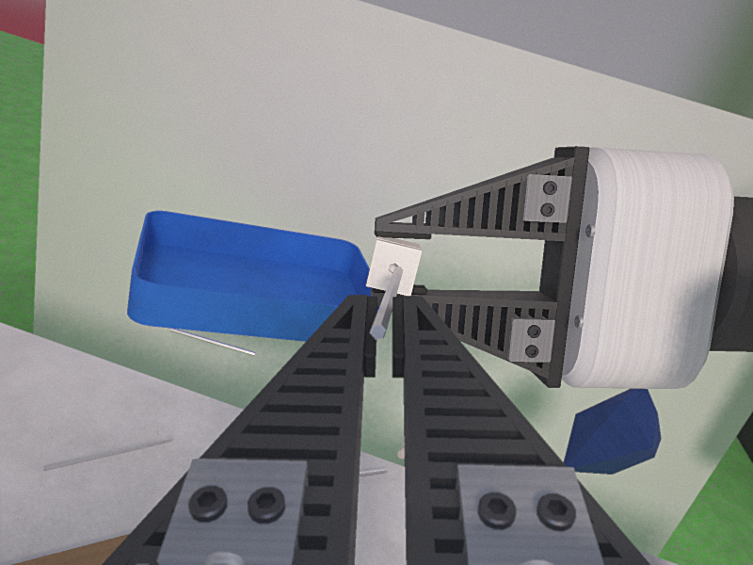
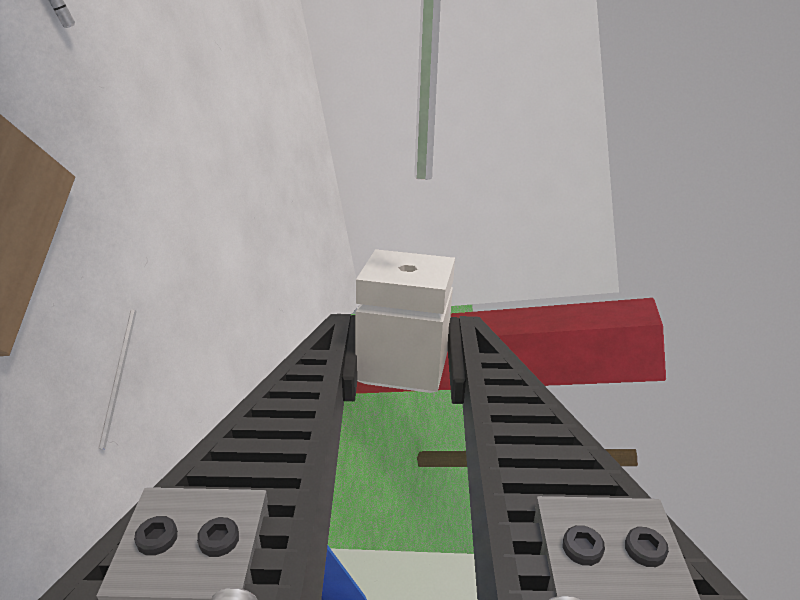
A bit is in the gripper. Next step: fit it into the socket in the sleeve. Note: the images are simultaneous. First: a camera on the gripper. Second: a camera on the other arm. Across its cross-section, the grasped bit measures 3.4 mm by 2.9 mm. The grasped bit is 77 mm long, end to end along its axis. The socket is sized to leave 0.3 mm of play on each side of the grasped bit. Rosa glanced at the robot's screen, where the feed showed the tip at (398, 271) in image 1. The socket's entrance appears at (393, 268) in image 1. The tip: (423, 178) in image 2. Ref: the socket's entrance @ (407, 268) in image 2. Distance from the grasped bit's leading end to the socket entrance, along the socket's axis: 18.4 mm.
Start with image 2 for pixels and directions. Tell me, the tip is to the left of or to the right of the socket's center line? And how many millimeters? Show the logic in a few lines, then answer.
Tip at (423, 178), socket at (407, 268)
Gap along the axis ≈ 18.4 mm
Pushed straight in, it lands at (418, 271)
Its miss has a component of 10.3 px right
Scale that way ≈ 5.1 px/mm
Offset = 10.3 / 5.1 = 2.0 mm
So: Right, 2.0 mm
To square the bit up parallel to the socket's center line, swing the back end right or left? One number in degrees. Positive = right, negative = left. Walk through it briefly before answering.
Tip at (423, 178)
20 mm back along its center line: (428, 61)
If it were straight, that would be at (429, 61)
The difference has a component of 1.4 px left
At about 5.89 px/mm, that's 1.4 / 5.89 = 0.2 mm
Its back end leans asin(0.2 / 20) = 1° that way, so its tip points right
So: 1
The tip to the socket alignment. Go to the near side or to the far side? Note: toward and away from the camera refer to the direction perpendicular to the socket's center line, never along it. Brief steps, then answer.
Tip at (423, 178), socket at (407, 268)
Gap along the axis ≈ 18.4 mm
Pushed straight in, it lands at (418, 271)
Its miss has a component of 2.6 px to the near side
Scale that way ≈ 1.97 px/mm
Offset = 2.6 / 1.97 = 1.3 mm
So: Far side
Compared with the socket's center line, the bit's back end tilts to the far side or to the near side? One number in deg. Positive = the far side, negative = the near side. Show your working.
Tip at (423, 178)
20 mm back along its center line: (428, 61)
If it were straight, that would be at (429, 61)
The difference has a component of 0.6 px to the far side
At about 0.53 px/mm, that's 0.6 / 0.53 = 1.1 mm
Its back end leans asin(1.1 / 20) = 3° that way, so its tip points to the near side
So: 3
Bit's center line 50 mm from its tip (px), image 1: (387, 303)
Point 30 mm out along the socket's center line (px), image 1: (393, 282)
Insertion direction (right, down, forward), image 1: [0.03, -0.17, 0.99]
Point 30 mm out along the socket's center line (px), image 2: (415, 111)
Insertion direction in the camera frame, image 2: [-0.04, 0.90, 0.43]
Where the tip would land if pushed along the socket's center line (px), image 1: (398, 263)
